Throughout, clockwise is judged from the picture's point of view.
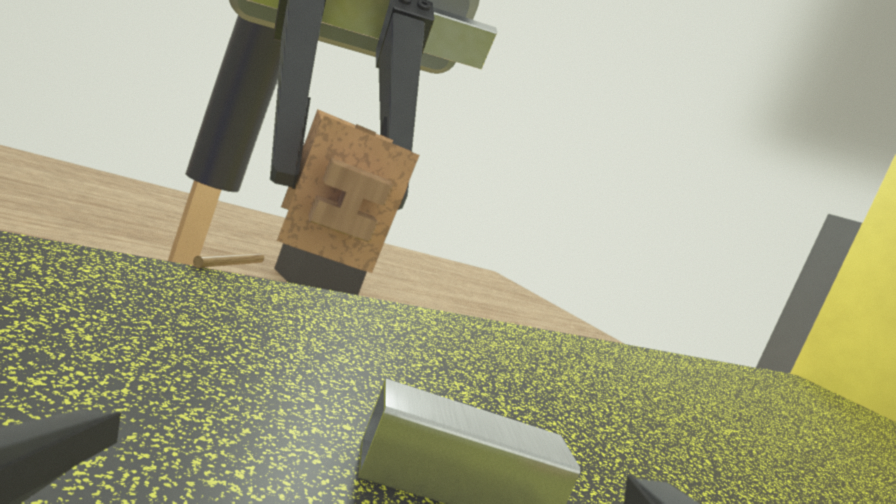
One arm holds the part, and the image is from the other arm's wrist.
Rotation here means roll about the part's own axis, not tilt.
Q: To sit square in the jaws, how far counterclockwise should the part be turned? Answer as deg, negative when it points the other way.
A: +9
